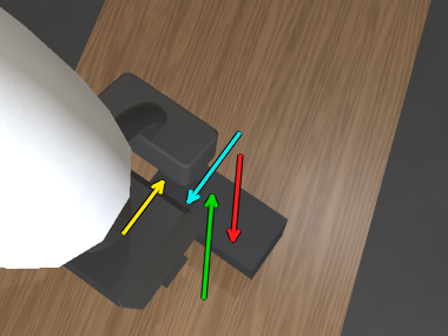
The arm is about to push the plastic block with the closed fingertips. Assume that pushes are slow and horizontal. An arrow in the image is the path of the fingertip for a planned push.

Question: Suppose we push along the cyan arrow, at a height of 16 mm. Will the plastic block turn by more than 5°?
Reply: Yes.
